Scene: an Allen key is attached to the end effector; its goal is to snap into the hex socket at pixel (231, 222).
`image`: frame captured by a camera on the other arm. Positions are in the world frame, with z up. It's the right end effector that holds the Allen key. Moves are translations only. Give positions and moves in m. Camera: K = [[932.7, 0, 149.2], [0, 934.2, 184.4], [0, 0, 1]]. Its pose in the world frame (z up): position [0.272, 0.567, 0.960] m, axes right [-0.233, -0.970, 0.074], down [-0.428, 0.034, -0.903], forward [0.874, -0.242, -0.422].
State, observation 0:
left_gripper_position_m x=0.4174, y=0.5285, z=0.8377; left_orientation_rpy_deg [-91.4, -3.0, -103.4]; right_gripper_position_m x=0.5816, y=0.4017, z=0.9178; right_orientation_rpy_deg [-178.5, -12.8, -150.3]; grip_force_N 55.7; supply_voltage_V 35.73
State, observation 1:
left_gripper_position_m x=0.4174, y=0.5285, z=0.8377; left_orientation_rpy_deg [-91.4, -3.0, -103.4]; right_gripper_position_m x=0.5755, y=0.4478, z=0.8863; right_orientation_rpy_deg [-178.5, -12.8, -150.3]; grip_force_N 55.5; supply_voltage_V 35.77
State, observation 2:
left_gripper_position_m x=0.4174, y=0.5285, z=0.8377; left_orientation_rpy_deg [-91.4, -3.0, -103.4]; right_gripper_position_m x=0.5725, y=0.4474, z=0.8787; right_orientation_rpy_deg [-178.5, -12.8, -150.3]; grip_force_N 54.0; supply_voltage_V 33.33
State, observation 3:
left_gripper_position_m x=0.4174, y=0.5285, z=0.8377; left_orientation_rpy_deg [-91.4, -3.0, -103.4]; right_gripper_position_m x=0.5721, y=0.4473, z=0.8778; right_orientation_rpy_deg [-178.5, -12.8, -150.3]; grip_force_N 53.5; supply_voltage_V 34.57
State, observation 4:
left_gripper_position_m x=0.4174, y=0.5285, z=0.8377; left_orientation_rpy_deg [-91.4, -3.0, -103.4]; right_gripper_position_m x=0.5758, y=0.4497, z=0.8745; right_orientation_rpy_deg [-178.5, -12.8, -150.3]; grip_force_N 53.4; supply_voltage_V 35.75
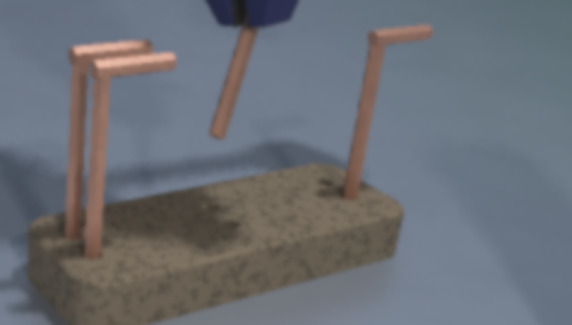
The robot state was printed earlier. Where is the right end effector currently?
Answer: x=0.5758, y=0.4497, z=0.8745
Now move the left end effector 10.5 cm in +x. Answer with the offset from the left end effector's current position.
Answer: x=0.1050, y=0.0000, z=0.0000
